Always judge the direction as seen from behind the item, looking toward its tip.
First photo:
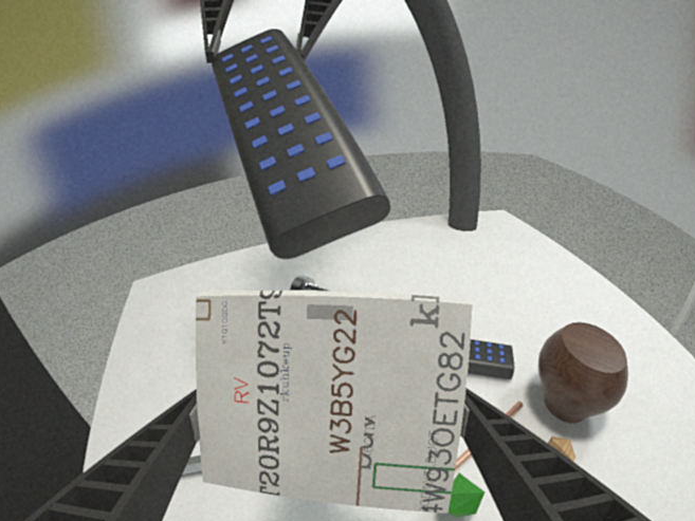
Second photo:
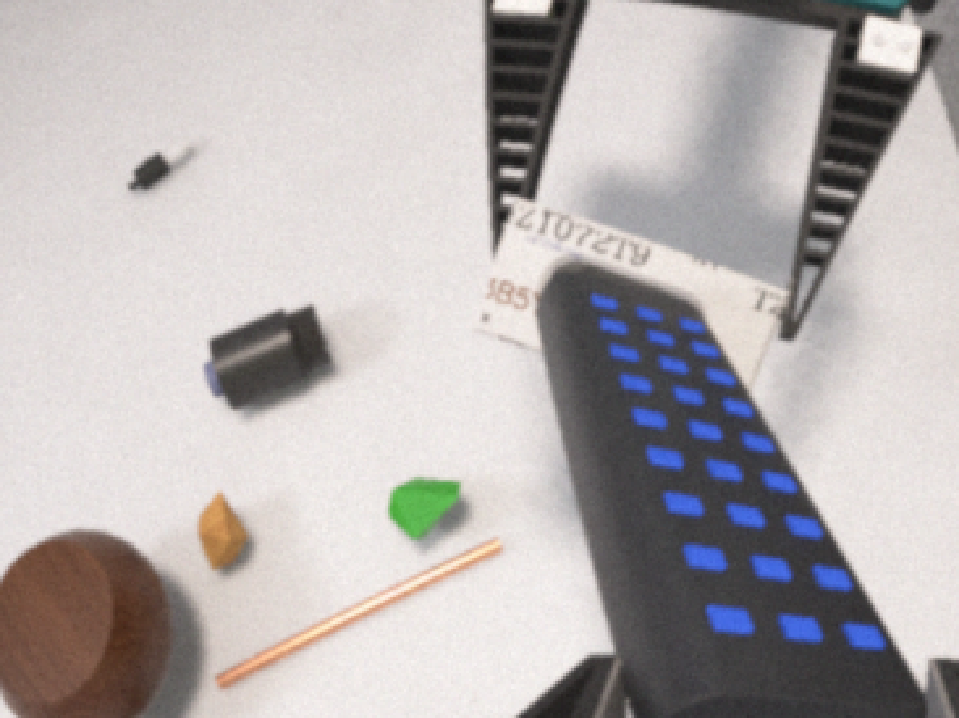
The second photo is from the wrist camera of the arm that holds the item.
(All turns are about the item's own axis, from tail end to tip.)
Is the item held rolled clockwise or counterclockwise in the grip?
Clockwise
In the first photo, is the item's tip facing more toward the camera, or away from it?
Toward
